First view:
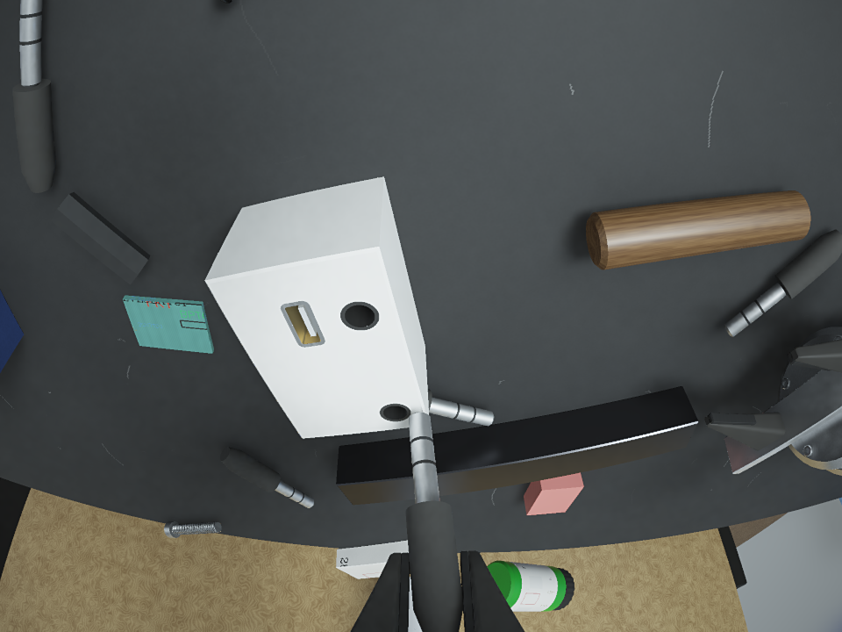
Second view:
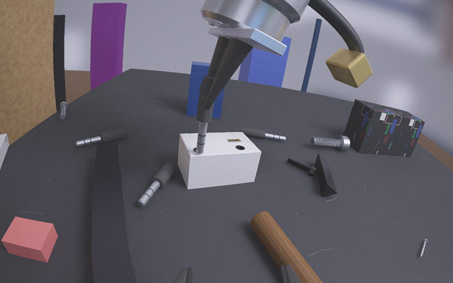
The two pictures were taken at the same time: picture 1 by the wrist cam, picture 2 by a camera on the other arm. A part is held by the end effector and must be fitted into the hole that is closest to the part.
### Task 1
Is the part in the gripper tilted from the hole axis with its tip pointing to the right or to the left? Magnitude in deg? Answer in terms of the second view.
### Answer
Left, 1°

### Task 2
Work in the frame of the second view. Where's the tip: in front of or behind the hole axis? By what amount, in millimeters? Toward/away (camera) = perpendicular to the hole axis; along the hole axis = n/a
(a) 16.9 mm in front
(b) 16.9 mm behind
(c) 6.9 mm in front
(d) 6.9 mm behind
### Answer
c

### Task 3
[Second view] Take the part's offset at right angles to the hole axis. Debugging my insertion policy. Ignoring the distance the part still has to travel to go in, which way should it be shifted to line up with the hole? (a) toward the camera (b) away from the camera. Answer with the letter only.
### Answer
b

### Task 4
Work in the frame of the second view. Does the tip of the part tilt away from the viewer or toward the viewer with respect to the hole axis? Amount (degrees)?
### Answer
Away, 3°

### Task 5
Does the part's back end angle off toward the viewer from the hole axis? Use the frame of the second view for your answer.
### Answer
Yes

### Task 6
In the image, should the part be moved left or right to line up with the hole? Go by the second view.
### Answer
Left
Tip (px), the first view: [419, 416]
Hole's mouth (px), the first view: [395, 412]
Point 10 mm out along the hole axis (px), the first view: [395, 441]
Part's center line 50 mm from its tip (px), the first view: [436, 584]
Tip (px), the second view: [199, 152]
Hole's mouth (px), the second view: [198, 150]
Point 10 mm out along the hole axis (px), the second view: [199, 139]
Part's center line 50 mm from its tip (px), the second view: [207, 94]
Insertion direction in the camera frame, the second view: [-0.15, 0.89, 0.44]
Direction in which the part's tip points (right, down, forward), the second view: [-0.16, 0.86, 0.48]
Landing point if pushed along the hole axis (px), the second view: [199, 154]
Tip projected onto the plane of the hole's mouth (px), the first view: [418, 411]
